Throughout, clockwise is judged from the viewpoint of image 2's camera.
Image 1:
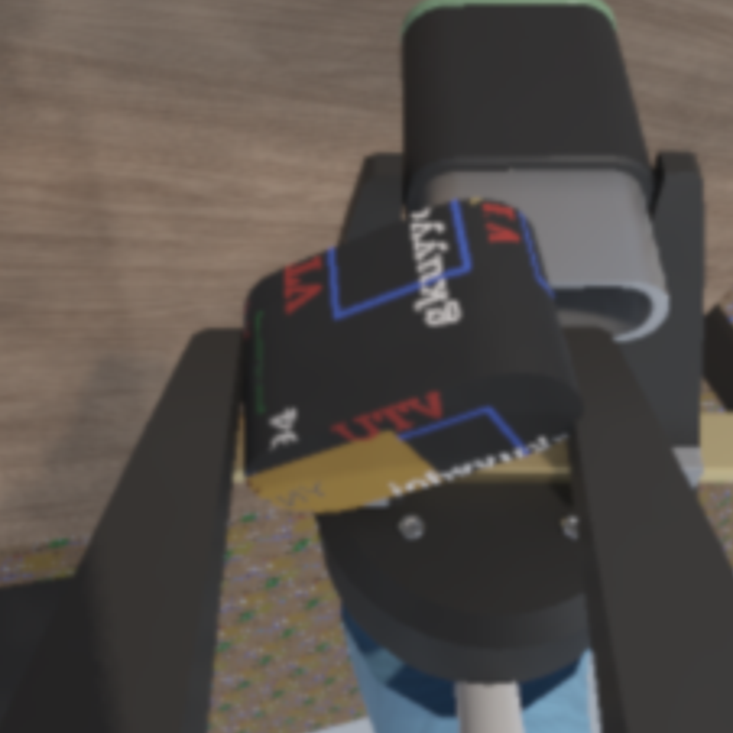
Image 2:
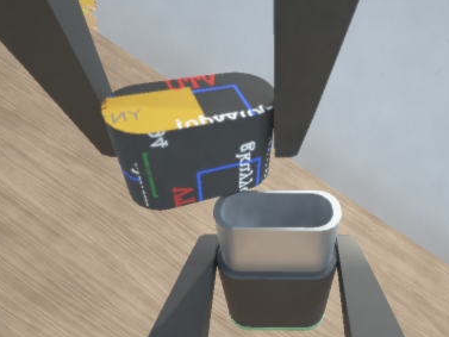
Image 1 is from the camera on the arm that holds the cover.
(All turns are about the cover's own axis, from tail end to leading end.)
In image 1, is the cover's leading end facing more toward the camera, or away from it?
away
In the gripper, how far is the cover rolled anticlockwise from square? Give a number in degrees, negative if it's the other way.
25
